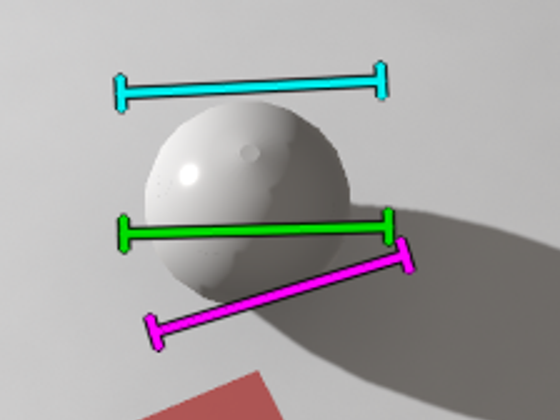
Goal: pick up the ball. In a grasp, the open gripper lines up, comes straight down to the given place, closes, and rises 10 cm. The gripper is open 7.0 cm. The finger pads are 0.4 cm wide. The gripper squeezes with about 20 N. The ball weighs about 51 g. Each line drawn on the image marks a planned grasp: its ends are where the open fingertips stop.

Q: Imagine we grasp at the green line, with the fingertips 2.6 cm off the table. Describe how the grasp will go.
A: It's held firmly, and lifts cleanly.
